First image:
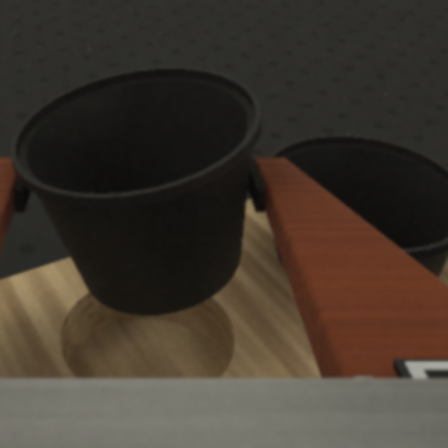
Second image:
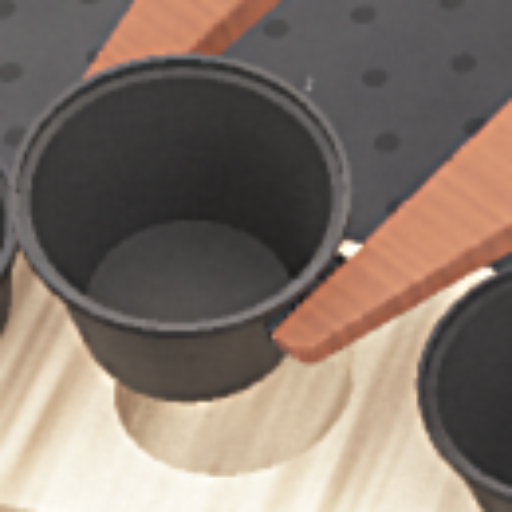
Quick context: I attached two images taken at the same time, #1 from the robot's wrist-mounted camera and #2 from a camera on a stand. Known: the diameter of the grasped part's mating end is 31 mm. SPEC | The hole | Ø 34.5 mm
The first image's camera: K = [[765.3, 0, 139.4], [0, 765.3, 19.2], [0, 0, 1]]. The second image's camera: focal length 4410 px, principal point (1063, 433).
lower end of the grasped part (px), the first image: (161, 257)
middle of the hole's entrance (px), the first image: (147, 334)
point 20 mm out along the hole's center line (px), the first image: (148, 251)
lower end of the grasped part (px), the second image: (190, 309)
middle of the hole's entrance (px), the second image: (234, 381)
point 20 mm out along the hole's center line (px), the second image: (213, 292)
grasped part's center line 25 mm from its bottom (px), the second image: (182, 209)
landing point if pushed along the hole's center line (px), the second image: (208, 382)
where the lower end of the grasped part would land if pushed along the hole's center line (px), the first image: (160, 324)
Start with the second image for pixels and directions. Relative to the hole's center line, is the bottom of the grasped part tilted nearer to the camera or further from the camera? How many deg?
further, 8°
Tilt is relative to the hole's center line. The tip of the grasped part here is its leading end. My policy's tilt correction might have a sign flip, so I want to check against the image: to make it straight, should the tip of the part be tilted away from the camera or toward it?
The tip should be tilted toward the camera.
